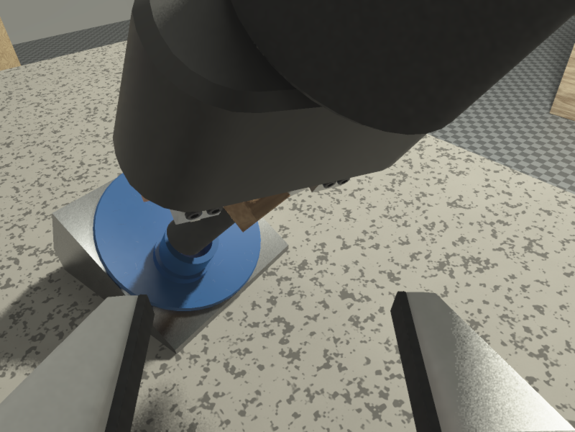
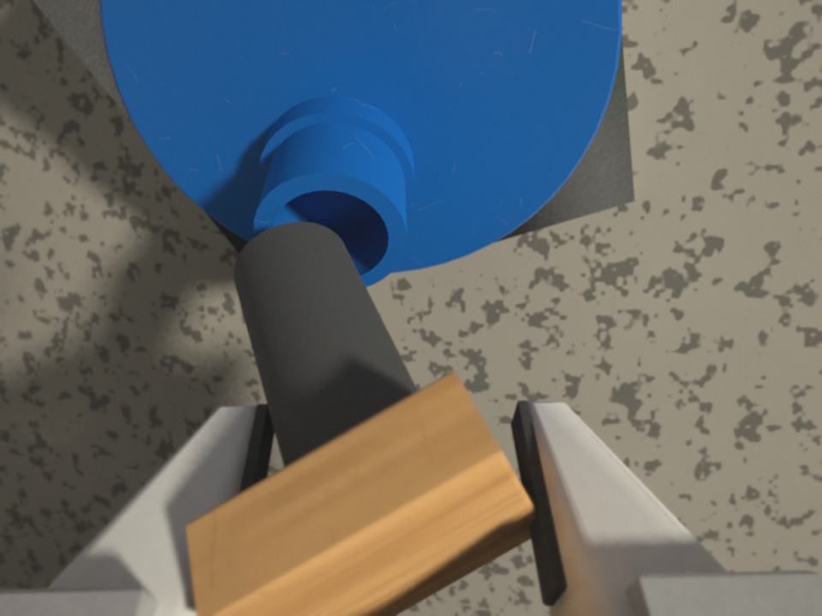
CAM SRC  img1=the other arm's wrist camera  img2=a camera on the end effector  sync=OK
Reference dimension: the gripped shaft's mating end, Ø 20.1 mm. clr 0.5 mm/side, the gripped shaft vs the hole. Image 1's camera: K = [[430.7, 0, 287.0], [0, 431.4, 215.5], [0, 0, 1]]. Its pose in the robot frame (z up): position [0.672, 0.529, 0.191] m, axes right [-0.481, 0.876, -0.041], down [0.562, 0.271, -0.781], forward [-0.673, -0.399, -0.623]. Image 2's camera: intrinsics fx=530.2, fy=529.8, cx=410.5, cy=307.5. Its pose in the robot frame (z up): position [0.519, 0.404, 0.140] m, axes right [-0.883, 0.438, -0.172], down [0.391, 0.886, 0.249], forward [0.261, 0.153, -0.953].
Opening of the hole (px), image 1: [192, 238]
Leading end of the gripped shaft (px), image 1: [184, 237]
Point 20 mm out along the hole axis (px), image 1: [202, 221]
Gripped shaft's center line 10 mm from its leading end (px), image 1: [196, 227]
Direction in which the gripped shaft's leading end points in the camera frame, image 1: [-0.67, 0.50, 0.55]
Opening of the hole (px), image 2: [331, 238]
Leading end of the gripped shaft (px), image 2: [292, 269]
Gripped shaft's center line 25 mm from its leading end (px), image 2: [334, 377]
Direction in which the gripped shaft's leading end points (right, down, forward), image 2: [-0.38, -0.68, 0.63]
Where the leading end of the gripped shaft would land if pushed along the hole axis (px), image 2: [297, 242]
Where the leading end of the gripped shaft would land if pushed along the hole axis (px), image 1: [181, 243]
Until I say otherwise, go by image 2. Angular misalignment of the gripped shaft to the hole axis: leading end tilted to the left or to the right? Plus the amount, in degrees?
Left, 20 degrees
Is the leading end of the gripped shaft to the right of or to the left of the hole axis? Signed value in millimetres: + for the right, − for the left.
-5.9
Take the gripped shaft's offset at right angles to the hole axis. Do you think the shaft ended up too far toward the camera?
No
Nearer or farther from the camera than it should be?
farther
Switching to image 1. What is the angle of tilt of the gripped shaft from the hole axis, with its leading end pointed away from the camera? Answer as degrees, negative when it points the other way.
-15
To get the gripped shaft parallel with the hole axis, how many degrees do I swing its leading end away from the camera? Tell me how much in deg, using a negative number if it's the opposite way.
15
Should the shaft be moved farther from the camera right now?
Yes
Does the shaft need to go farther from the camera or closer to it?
Farther from the camera, by 5.1 mm.
